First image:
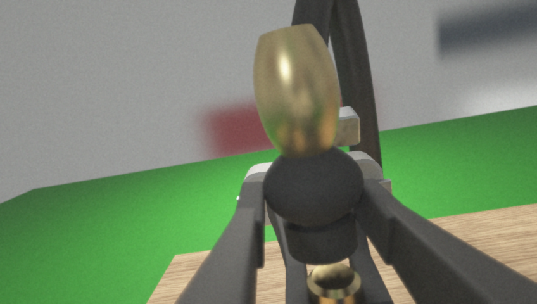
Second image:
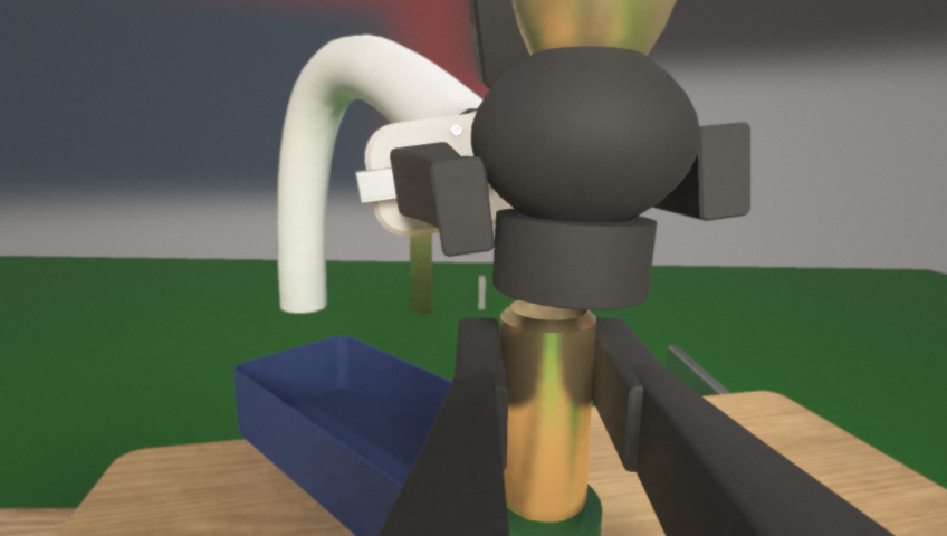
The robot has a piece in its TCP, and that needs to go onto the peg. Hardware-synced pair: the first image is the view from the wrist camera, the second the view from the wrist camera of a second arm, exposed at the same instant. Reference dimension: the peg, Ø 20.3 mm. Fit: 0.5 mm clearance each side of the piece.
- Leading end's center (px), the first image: [322, 243]
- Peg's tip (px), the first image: [332, 275]
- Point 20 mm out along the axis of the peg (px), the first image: [327, 228]
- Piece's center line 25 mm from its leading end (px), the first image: [312, 188]
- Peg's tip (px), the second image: [548, 307]
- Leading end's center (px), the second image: [568, 288]
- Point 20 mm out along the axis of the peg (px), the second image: [551, 213]
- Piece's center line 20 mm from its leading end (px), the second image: [577, 181]
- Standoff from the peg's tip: 7.2 mm
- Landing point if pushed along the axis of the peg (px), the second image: [566, 324]
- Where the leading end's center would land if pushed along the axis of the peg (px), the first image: [324, 259]

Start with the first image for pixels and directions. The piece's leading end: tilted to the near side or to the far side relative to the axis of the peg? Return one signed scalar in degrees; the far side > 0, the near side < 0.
1

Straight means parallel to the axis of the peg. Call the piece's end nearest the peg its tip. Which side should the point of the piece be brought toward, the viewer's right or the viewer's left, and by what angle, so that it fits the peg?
The viewer's left, 2°

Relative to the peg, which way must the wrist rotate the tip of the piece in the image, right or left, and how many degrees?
Left, 2 degrees

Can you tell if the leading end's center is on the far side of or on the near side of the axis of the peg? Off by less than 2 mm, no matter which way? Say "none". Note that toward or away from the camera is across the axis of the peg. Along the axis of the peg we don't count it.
Far side

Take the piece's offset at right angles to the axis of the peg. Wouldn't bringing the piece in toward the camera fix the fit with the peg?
Yes

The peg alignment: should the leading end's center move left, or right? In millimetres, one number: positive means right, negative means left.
2.6

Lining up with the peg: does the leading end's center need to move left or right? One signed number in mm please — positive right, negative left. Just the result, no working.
2.6

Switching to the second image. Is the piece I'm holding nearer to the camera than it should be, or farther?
It's nearer than it should be.

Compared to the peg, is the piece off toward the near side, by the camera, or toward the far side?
Toward the near side, 10.2 mm.
